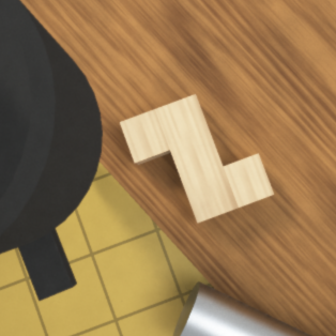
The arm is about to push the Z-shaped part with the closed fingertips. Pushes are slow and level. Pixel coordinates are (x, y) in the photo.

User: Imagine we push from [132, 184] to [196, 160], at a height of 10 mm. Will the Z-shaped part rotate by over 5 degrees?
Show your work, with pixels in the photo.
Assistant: In the photo, it goes mostly right.
The center of mass is at [196, 159].
The push's line passes through the center of mass.
Pushing right, through the center of mass, slides it with almost no turn.
Answer: No
